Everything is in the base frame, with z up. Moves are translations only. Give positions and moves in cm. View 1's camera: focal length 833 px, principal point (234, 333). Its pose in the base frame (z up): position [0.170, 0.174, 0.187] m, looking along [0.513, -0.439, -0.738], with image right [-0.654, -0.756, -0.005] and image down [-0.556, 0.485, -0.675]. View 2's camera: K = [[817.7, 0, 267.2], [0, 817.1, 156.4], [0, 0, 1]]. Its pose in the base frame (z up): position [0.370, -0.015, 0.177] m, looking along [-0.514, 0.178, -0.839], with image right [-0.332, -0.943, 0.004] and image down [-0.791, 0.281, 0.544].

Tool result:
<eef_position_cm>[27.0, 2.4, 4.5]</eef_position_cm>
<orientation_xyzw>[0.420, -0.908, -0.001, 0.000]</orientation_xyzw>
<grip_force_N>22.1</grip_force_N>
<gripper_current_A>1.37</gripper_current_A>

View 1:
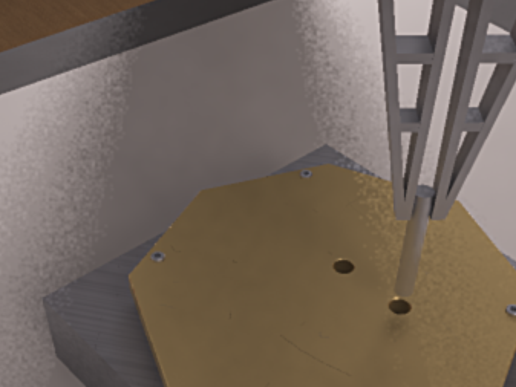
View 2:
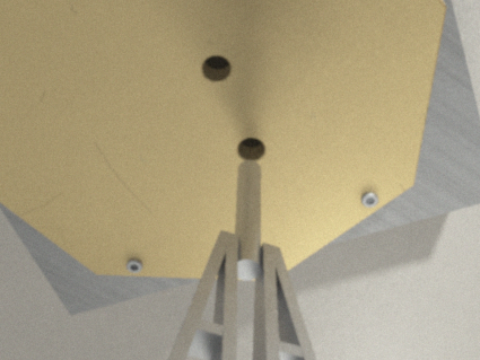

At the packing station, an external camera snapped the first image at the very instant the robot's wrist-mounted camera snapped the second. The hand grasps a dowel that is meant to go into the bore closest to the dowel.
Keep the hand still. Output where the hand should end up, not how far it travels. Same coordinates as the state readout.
[27.0, 2.4, 4.5]

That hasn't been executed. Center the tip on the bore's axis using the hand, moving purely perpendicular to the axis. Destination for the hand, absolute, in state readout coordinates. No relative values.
[27.1, 2.3, 4.5]

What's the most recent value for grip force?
22.1 N
